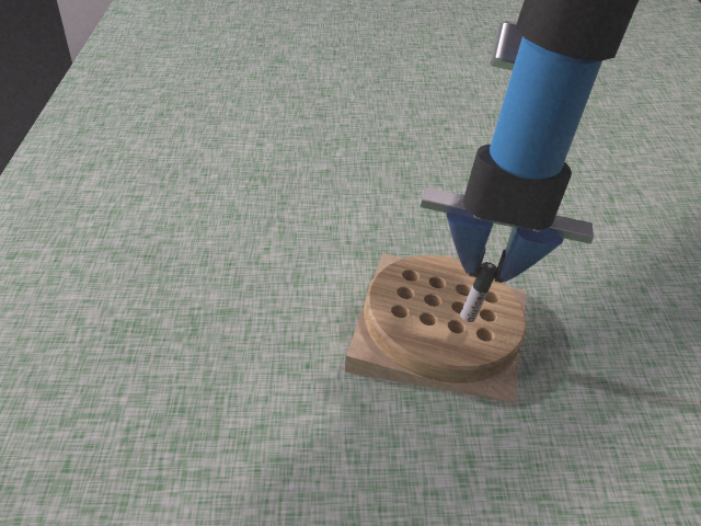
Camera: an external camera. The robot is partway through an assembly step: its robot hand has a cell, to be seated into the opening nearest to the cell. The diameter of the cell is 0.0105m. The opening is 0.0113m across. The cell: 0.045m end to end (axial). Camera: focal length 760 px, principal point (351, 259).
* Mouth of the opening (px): (456, 326)
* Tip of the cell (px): (467, 316)
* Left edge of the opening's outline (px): (448, 323)
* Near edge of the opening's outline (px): (454, 332)
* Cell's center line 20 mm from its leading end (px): (477, 295)
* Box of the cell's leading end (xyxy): [460, 311, 475, 322]
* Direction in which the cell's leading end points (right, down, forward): [-0.20, 0.74, 0.65]
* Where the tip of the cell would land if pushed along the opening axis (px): (464, 328)
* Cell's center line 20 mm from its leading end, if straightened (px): (475, 294)
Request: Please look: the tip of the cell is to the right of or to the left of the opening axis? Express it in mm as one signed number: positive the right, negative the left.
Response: 5.0
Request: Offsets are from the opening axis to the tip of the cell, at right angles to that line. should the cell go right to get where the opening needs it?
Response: no
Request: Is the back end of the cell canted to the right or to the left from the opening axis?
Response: Right
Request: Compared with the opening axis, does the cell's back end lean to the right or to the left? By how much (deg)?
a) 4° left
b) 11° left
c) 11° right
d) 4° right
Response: d
